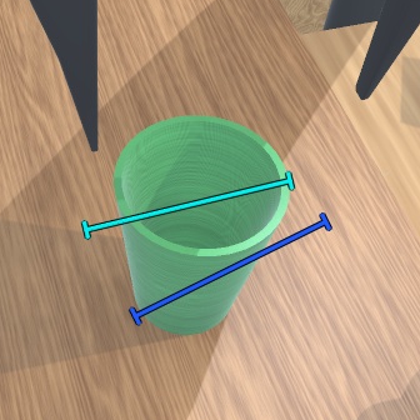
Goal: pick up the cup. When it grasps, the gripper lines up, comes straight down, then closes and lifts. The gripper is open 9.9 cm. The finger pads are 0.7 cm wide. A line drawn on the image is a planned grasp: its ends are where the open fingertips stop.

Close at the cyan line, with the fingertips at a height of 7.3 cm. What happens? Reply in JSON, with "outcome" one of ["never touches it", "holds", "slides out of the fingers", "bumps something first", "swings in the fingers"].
{"outcome": "holds"}
